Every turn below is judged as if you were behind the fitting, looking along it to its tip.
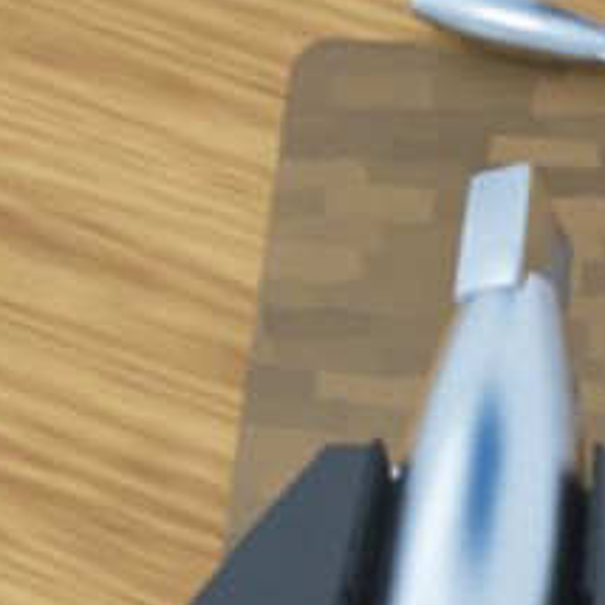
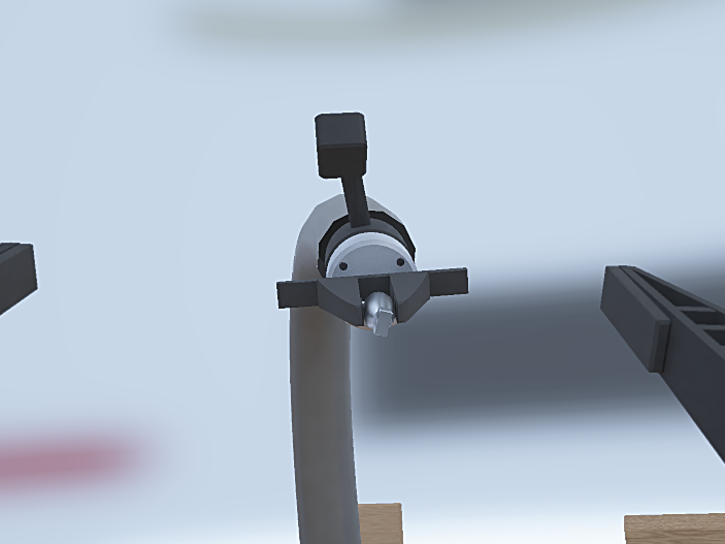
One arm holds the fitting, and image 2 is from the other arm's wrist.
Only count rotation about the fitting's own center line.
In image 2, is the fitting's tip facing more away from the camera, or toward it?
toward
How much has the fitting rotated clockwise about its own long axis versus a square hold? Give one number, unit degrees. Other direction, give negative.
-18
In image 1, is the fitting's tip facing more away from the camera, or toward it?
away
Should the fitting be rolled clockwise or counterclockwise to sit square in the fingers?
clockwise
